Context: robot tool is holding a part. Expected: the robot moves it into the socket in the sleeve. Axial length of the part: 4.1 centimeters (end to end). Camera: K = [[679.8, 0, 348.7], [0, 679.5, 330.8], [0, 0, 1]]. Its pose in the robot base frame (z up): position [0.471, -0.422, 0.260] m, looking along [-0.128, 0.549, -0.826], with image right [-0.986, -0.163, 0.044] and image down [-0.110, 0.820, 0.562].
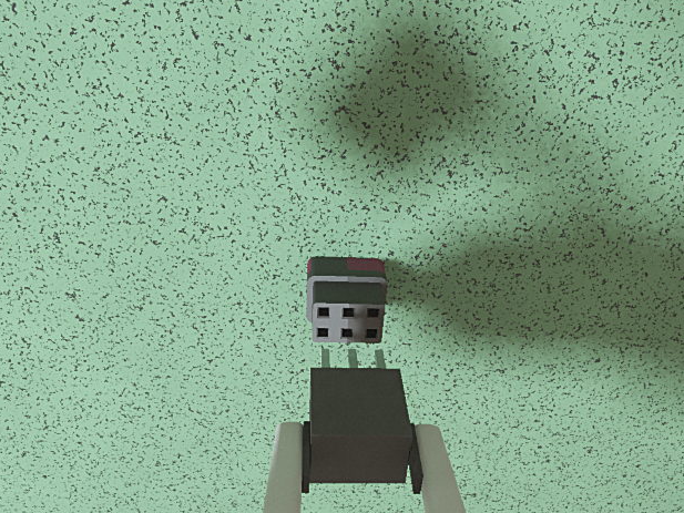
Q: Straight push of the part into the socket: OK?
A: Yes. It's lined up and straight, so push it straight in.
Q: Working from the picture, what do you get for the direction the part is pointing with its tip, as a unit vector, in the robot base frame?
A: [0.01, 0.00, -1.00]
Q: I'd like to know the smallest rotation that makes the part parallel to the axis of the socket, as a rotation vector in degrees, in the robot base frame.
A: [0, 0, 0]
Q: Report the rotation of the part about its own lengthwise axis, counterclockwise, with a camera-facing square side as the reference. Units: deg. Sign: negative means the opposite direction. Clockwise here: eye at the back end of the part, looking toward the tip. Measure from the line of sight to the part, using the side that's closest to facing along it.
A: -7
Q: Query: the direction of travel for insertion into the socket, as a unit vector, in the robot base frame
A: [0.00, 0.00, -1.00]
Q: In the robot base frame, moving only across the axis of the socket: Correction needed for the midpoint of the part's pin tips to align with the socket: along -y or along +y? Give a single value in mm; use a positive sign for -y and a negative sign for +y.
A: 0.4
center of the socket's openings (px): (348, 323)
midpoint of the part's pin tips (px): (351, 363)
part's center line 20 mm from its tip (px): (355, 406)
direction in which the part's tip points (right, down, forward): [-0.05, -0.56, 0.83]
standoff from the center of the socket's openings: 20.8 mm
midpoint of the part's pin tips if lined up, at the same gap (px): (351, 361)
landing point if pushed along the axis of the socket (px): (348, 324)
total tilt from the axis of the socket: 0 degrees
